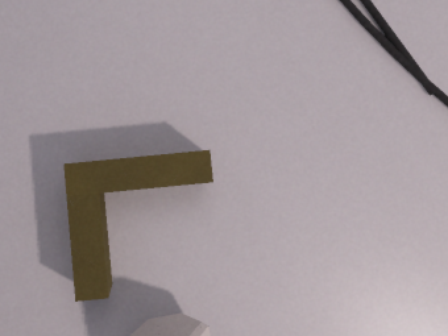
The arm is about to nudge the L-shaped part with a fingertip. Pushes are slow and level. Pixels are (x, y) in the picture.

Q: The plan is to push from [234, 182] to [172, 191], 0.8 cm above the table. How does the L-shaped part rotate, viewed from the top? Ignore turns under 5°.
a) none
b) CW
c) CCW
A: a
